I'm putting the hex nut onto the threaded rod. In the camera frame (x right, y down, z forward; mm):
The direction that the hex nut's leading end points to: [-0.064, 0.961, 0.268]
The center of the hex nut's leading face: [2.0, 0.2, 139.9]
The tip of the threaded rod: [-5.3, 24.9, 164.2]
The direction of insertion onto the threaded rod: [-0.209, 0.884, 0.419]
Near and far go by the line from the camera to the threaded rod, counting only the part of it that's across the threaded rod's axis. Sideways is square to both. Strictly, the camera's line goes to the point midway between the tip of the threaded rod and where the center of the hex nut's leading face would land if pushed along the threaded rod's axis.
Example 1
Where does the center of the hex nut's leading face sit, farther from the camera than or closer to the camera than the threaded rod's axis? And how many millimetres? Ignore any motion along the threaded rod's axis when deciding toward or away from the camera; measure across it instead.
Closer, 11.3 mm
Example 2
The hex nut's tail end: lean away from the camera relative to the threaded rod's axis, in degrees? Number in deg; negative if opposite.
9
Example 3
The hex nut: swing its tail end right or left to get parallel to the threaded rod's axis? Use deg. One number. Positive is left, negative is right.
-9
